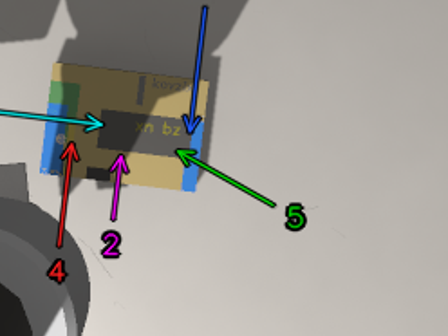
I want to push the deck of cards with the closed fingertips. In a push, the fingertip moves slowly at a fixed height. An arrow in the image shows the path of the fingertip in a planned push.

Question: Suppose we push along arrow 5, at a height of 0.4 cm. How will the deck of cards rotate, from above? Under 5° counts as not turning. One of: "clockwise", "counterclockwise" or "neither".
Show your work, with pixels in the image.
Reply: The push goes from (273, 205) to (178, 151).
In the image, it goes mostly left.
The center of mass is at (124, 126).
The push's line passes through the center of mass.
Pushing left, through the center of mass, slides it with almost no turn.
Answer: neither
